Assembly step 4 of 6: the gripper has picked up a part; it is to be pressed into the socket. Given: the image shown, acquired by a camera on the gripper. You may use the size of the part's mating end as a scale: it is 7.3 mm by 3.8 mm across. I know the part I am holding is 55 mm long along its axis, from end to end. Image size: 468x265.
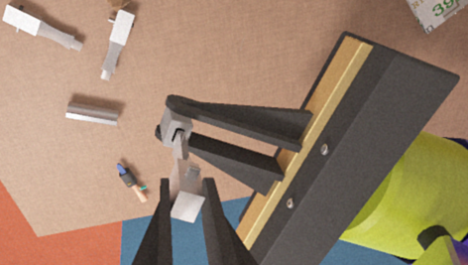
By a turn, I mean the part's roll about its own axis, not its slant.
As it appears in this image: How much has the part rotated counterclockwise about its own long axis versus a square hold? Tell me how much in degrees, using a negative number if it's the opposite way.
-19
